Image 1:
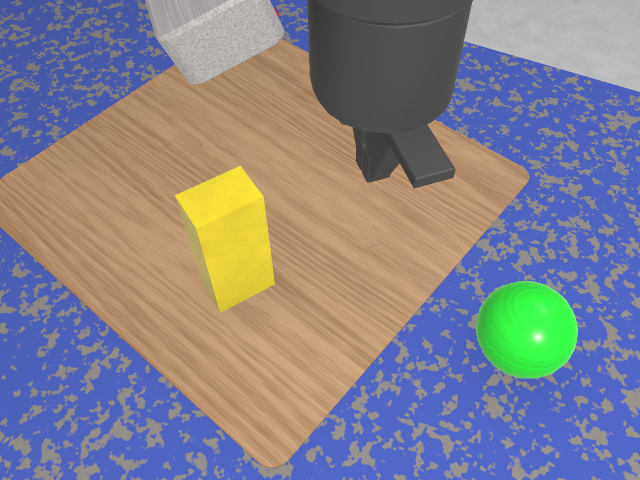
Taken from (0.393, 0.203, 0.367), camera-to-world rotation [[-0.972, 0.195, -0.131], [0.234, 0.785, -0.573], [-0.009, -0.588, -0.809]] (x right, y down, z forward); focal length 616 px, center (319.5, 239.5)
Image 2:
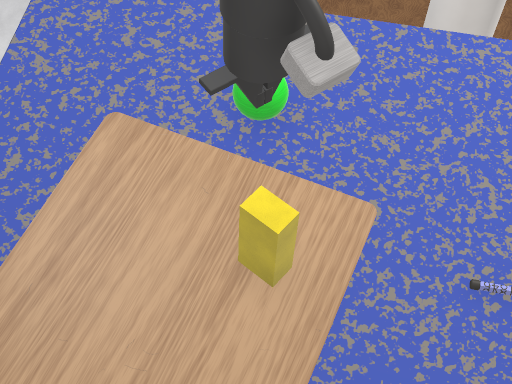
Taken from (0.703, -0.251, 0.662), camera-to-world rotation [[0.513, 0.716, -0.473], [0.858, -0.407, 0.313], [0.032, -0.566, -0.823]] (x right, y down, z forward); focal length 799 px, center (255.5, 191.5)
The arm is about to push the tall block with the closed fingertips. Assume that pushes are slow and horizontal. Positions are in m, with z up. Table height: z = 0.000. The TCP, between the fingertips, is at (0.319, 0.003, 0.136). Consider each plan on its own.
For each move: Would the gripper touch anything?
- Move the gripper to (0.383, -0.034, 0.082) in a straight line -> Yes.
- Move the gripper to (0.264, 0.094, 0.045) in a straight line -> No.
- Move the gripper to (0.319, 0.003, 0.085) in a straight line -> No.
